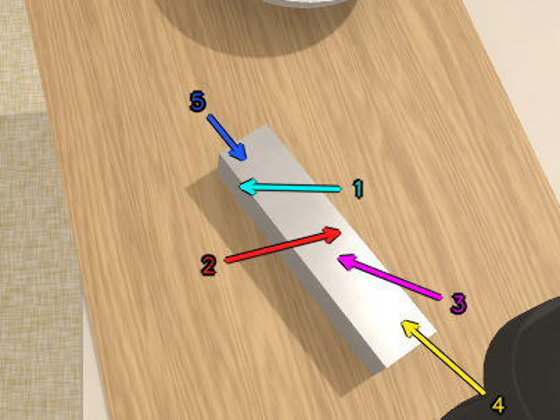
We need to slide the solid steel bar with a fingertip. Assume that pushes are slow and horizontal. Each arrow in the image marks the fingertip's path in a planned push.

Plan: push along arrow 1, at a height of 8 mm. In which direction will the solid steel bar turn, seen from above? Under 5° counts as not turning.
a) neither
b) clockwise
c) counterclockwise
c
